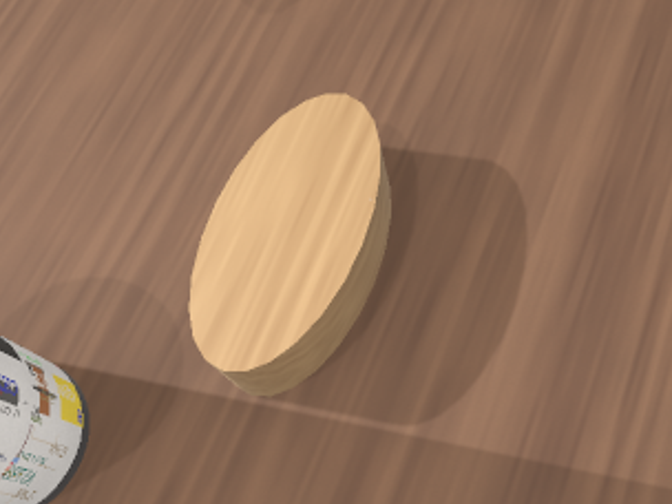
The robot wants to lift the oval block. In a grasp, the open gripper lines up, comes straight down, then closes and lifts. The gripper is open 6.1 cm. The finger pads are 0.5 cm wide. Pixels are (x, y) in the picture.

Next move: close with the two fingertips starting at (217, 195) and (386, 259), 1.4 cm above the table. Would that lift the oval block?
Yes.
